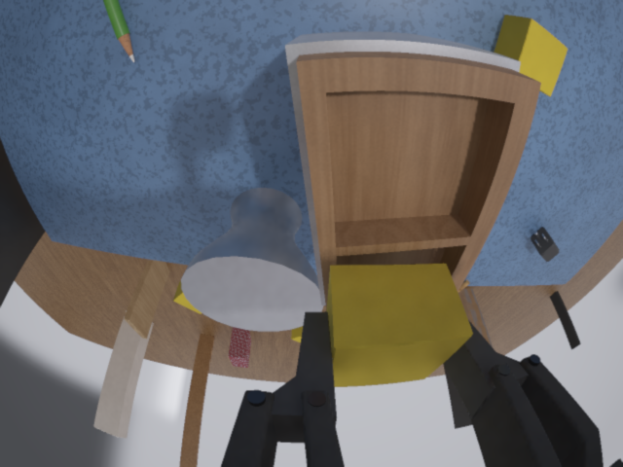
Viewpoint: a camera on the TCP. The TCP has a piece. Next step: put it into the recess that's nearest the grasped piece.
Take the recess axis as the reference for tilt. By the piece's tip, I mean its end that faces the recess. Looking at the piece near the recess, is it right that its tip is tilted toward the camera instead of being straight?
No
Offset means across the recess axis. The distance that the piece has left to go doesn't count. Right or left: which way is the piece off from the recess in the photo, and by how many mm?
Left, 7.8 mm
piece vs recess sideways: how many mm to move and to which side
7.8 mm, right
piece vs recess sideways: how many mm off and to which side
7.8 mm, left
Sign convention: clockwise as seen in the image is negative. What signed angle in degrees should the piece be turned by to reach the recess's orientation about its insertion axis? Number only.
6
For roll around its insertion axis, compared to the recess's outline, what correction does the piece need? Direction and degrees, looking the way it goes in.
Counterclockwise 6°
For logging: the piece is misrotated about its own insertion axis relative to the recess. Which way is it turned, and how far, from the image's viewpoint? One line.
clockwise 6 degrees
